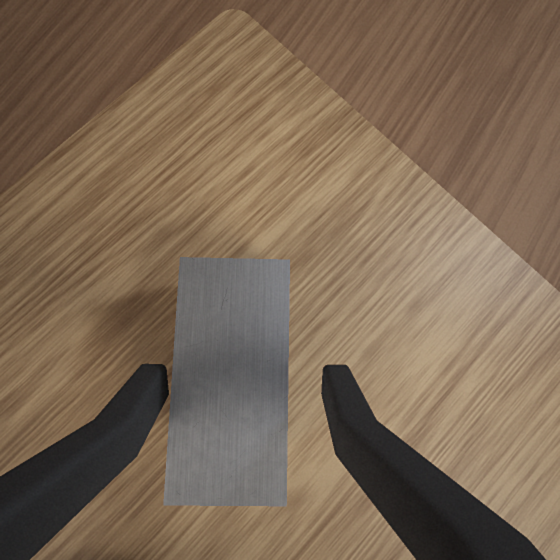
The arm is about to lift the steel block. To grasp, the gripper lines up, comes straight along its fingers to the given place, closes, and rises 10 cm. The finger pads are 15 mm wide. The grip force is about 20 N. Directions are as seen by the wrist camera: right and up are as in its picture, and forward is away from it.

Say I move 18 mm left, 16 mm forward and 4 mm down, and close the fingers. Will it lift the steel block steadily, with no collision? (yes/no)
no
